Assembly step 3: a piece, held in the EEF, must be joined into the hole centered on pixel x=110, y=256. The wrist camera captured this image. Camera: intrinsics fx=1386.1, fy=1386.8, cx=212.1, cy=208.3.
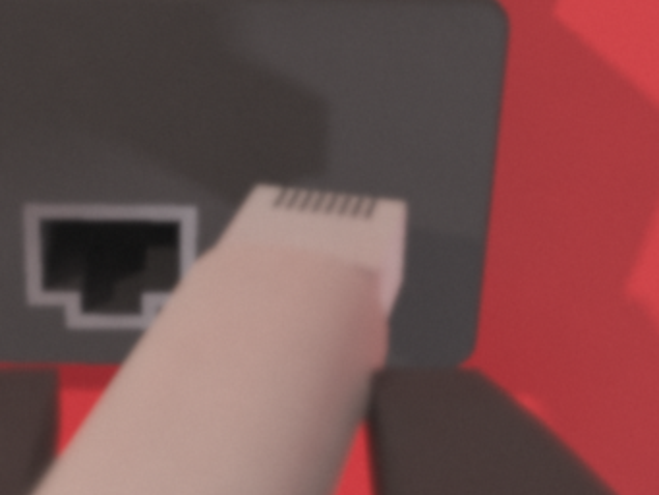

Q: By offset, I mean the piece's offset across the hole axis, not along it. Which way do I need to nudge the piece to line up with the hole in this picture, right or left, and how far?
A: Left, 17.9 mm
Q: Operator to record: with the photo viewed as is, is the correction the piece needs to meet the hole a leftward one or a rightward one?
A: Leftward
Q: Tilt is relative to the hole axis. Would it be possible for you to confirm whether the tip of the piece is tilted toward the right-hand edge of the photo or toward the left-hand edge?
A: It is tilted toward the right-hand edge.
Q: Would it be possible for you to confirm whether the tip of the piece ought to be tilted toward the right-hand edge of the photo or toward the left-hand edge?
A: It ought to be tilted toward the left-hand edge.
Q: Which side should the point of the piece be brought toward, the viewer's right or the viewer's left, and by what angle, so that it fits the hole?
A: The viewer's left, 17°
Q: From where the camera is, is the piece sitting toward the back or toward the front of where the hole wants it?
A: front
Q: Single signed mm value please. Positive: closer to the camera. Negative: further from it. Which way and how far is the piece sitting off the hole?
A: 6.1
